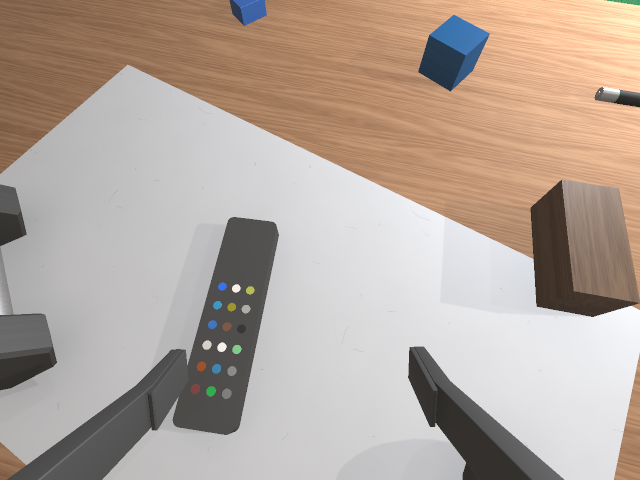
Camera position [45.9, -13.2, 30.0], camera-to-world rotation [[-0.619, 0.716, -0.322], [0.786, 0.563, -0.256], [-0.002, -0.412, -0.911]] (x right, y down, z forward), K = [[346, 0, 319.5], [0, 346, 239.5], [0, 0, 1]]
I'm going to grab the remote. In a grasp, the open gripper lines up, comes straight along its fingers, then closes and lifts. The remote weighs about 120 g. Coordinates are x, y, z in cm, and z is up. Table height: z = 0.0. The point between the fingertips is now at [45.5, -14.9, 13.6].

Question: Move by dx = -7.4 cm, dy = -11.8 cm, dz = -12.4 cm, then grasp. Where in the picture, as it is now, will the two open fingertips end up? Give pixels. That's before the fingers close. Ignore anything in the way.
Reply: [206, 226] and [313, 225]

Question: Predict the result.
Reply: It's held firmly, and lifts cleanly.
